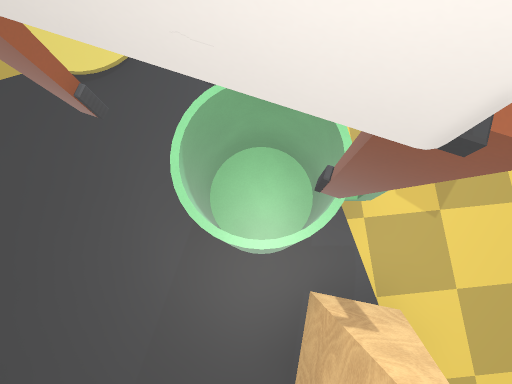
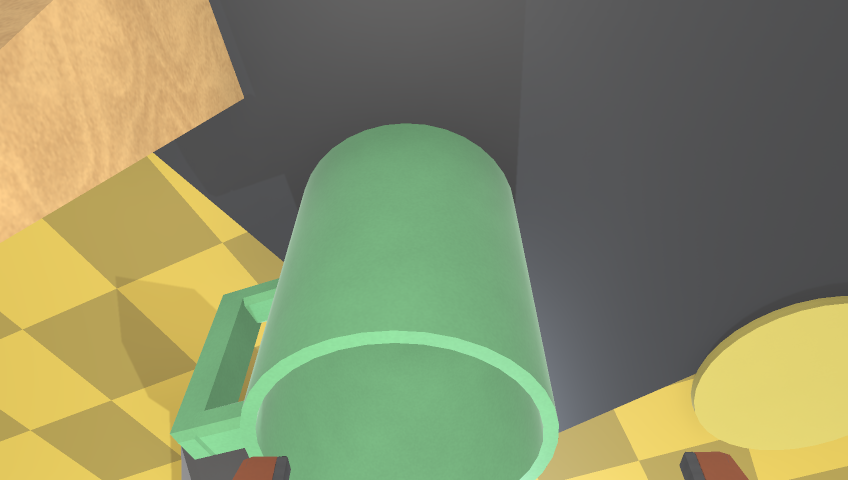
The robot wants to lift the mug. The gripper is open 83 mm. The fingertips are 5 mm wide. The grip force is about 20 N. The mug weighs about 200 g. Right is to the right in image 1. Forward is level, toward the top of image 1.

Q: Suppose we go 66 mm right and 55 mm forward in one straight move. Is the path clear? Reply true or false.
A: true
